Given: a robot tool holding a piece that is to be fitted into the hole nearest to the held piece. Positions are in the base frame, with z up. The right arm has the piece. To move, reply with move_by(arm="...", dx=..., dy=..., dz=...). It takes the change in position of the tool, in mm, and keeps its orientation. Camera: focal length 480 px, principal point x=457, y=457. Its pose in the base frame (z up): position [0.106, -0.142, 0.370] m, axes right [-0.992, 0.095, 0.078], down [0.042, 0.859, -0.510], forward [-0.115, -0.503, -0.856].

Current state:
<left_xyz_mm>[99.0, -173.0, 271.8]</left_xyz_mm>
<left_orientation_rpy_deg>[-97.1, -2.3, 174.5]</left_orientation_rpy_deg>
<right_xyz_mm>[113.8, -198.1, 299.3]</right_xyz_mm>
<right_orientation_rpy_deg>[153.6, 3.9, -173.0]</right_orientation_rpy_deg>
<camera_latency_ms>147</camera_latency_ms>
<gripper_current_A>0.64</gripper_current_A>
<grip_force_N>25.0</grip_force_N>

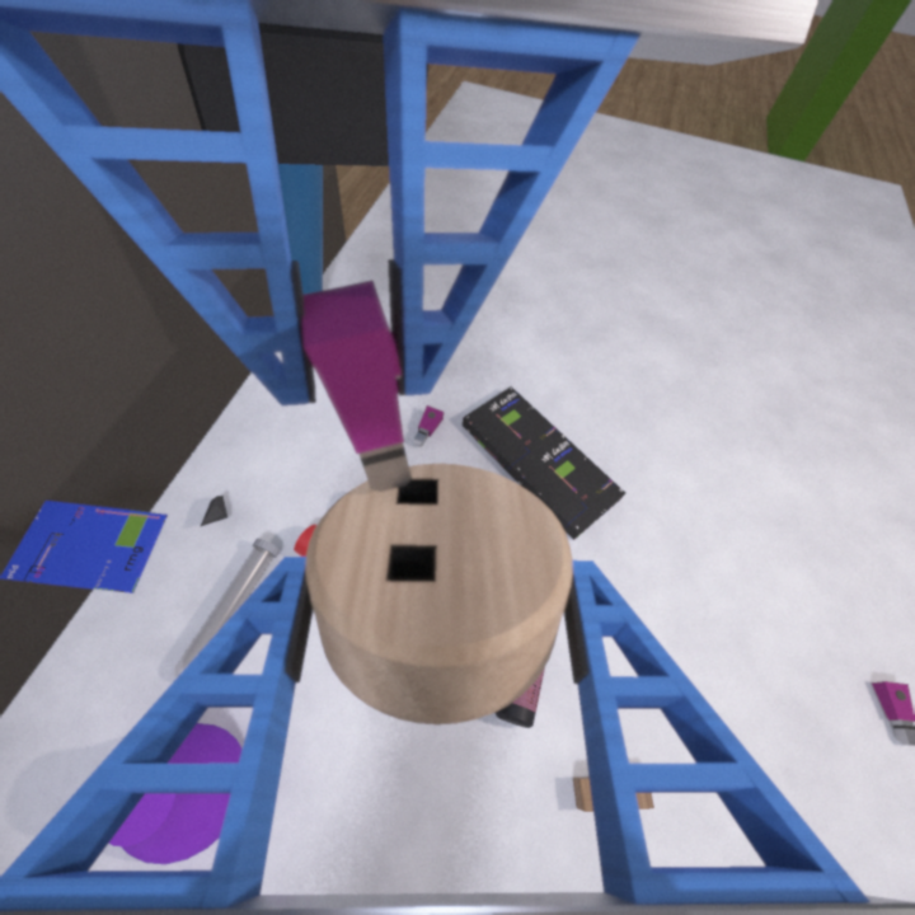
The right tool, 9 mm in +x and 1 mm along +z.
move_by(arm="right", dx=9.0, dy=0.0, dz=1.0)
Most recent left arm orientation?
[-97.1, -2.3, 174.5]
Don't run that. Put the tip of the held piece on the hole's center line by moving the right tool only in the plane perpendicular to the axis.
move_by(arm="right", dx=-5.6, dy=1.5, dz=0.6)
